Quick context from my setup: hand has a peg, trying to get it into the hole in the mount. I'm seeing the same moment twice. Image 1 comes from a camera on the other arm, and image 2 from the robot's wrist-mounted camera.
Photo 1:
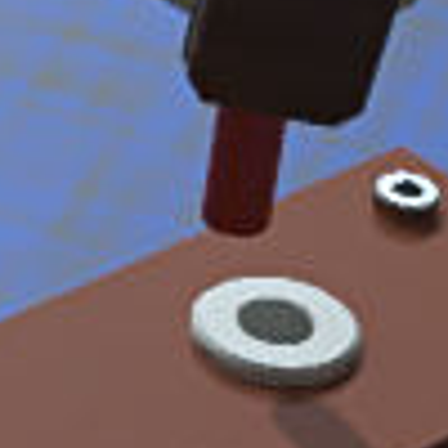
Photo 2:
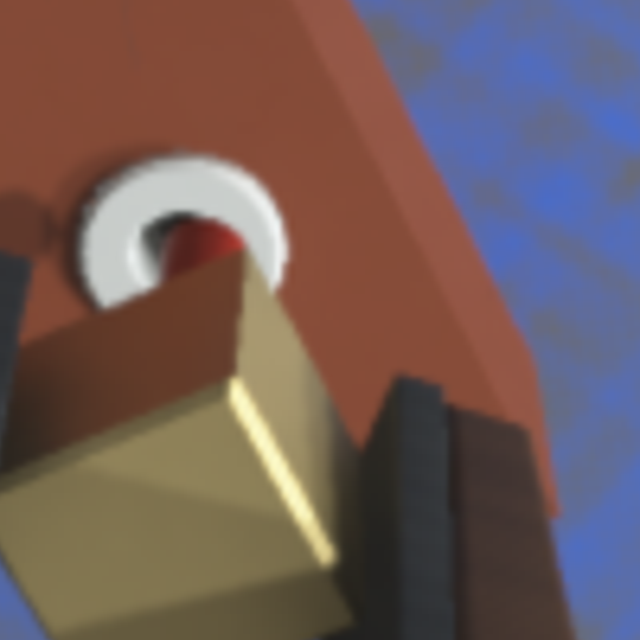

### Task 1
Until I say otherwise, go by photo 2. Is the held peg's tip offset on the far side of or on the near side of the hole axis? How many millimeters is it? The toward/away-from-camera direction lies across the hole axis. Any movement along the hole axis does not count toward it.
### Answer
near side, 3.4 mm
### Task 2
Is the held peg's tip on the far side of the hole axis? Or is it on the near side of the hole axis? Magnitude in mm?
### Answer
near side, 3.4 mm
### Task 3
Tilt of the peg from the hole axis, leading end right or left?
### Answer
right
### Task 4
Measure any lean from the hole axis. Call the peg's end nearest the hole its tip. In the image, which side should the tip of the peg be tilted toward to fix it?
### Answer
Left
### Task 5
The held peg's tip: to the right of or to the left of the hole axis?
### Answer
right
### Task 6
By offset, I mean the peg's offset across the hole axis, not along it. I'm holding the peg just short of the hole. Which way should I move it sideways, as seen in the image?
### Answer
Left.
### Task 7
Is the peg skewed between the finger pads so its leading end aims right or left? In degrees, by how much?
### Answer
right, 2 deg
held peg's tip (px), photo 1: [235, 220]
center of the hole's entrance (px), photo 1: [276, 321]
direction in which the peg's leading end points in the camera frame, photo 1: [-0.06, 0.79, 0.60]
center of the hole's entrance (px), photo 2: [180, 256]
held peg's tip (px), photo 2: [205, 256]
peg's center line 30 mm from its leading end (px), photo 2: [166, 559]
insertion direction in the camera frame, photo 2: [-0.03, -0.41, 0.91]
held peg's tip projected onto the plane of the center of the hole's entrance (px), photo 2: [209, 199]
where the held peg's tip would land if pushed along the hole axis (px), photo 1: [220, 311]
